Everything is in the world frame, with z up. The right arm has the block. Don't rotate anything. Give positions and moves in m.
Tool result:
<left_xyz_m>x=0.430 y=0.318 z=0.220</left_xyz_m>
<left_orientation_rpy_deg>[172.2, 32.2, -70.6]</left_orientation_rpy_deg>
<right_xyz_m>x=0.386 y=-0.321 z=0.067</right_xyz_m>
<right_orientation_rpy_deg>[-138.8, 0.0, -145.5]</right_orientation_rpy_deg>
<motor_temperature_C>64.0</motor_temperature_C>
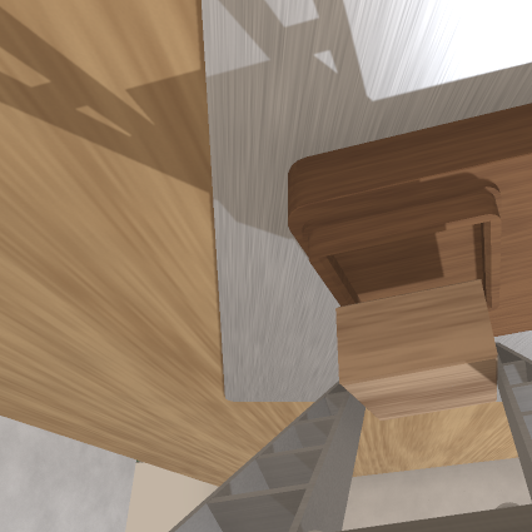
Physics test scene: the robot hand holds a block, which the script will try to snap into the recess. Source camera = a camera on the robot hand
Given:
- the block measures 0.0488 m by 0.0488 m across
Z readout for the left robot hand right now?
0.220 m

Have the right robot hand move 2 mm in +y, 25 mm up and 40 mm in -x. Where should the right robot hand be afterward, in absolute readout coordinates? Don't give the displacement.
x=0.346 y=-0.319 z=0.092

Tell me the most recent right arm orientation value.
[-138.8, 0.0, -145.5]
